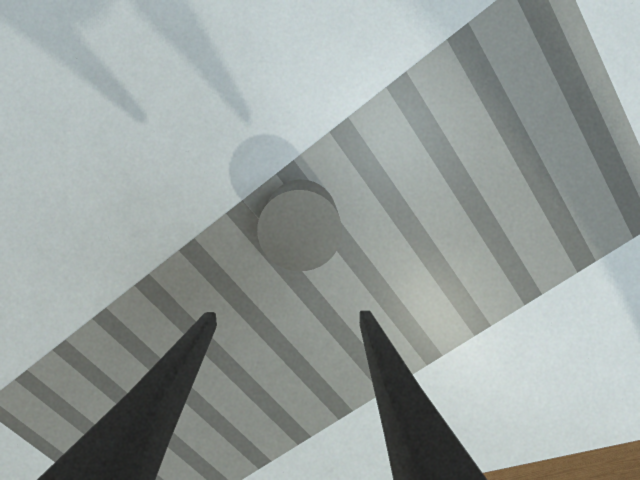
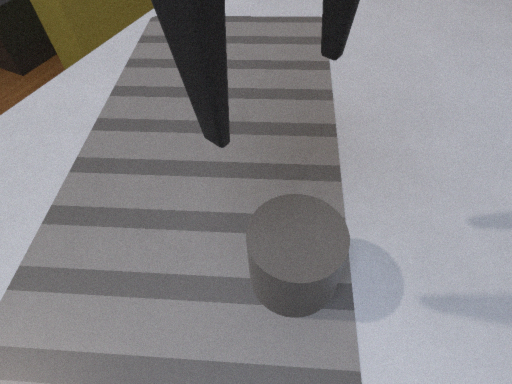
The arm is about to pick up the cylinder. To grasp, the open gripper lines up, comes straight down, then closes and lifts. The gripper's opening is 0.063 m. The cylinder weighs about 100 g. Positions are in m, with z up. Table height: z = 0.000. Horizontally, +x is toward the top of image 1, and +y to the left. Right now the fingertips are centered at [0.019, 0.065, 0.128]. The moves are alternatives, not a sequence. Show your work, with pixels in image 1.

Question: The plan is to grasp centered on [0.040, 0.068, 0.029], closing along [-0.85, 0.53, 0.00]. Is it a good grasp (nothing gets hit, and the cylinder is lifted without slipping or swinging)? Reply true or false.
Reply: Open fingertips: [268, 254] and [314, 179]
Their height above the table: 0.029 m
Way in: clear.
The fingers overlap it by 0.020 m from their tips.
Width at the pads: 0.053 m
Once gripped, the pads press on it about 5° from head-on.
Weight: about 100 g
Center of mass: [300, 222], 0.008 m horizontally from the middle of where it's gripped
The pads can hold that.
Answer: true

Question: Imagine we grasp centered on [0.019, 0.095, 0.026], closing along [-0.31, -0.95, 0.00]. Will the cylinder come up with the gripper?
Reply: Open fingertips: [211, 232] and [296, 258]
Their height above the table: 0.026 m
Way in: a finger hits the cylinder at [296, 265].
Answer: No.

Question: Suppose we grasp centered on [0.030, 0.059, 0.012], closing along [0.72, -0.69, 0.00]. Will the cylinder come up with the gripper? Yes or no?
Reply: Open fingertips: [277, 253] and [334, 194]
Their height above the table: 0.012 m
Way in: clear.
The fingers overlap it by 0.037 m from their tips.
Width at the pads: 0.054 m
Once gripped, the pads press on it head-on.
Weight: about 100 g
Center of mass: [300, 222], 0.006 m horizontally from the middle of where it's gripped
The pads can hold that.
Answer: Yes

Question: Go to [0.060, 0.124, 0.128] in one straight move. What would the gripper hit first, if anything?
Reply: Path of the gripper's tip: [288, 318] to [136, 230]
Height above the table: 0.128 m to 0.128 m
Nothing is in the way.
Answer: Nothing

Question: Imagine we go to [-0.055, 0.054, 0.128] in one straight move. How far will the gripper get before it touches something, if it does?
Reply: Path of the gripper's tip: [288, 318] to [313, 446]
Height above the table: 0.128 m to 0.128 m
Nothing is in the way.
Answer: All the way
